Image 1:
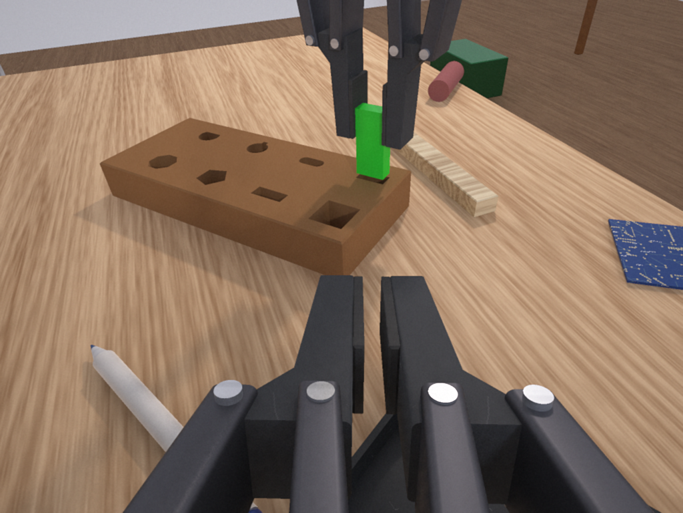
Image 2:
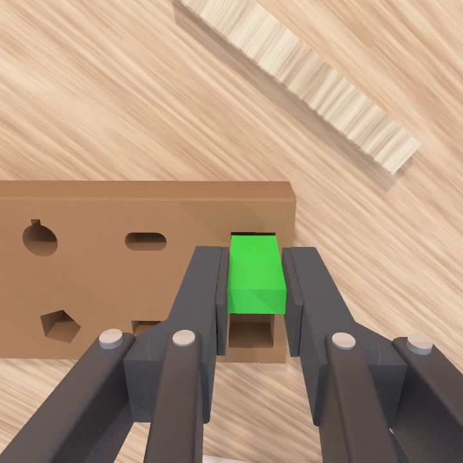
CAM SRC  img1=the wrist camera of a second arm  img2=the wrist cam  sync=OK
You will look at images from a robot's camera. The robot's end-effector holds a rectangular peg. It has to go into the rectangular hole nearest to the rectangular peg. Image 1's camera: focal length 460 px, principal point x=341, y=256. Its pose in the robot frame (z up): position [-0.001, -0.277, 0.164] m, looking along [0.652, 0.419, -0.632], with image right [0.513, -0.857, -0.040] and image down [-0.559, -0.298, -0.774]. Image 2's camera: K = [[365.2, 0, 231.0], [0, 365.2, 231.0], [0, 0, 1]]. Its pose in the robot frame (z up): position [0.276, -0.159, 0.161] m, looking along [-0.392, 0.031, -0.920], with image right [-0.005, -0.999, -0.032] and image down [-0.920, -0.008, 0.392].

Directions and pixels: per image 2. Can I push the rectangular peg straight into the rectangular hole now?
Yes. It's lined up and straight, so guide it straight in.

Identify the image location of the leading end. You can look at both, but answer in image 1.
x=373, y=173

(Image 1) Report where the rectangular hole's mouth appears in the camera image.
x=372, y=177

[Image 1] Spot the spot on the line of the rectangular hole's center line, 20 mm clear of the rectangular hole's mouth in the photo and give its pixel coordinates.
x=372, y=146

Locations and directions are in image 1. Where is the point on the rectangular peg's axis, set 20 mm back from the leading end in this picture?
x=373, y=141

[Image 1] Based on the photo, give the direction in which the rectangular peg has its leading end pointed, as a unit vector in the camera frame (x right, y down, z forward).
[0.04, 0.77, 0.63]

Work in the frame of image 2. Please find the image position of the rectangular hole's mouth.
x=253, y=242

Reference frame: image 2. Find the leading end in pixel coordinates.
x=253, y=245

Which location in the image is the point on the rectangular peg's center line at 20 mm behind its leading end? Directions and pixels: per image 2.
x=254, y=270

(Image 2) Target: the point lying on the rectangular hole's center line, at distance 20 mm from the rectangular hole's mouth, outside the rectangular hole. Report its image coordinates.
x=254, y=266

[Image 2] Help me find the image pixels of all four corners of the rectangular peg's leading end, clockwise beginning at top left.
x=231, y=235, x=275, y=235, x=274, y=255, x=231, y=255

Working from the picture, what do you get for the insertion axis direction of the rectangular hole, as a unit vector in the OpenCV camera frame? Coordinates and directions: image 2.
[0.03, -0.39, 0.92]

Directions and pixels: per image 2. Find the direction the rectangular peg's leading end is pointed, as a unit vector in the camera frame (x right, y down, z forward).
[0.03, -0.39, 0.92]

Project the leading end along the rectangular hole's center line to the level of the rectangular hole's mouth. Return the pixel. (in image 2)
x=253, y=242

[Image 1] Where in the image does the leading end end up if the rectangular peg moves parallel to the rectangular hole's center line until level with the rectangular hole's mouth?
x=373, y=177

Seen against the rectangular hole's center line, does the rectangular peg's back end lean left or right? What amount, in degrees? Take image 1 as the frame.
0°
